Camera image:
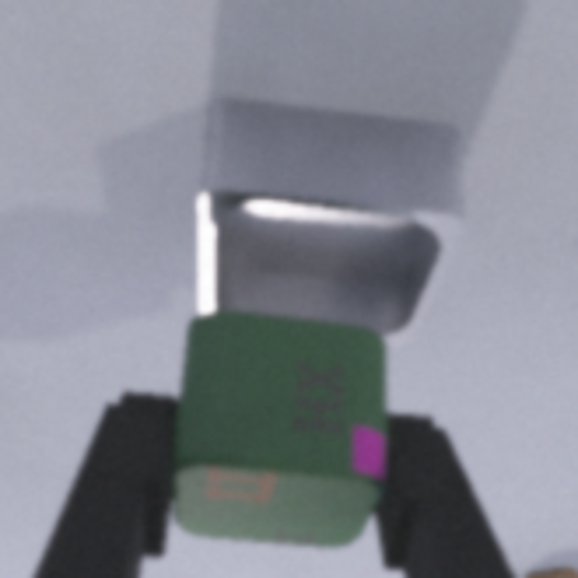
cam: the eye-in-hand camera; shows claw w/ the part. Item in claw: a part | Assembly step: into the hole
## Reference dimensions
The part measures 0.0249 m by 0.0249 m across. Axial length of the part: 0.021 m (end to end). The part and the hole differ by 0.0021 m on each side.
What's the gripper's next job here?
Tilt the part's back end 4° to the far side, pivoting on its leading end. Shift the part 4.7 mm right. Then guide it straight in.

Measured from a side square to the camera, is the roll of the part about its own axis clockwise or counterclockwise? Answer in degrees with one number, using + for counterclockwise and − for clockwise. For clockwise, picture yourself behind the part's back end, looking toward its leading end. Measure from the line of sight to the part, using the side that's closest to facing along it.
-4

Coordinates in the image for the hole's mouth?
[320, 279]

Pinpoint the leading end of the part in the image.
[282, 367]

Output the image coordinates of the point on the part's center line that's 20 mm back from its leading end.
[273, 507]

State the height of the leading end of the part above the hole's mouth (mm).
12.8 mm

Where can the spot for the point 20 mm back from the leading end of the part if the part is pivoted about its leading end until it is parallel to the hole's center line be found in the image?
[277, 510]

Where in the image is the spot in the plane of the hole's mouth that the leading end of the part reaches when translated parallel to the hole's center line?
[285, 283]

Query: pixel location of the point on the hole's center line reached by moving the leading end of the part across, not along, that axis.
[318, 364]
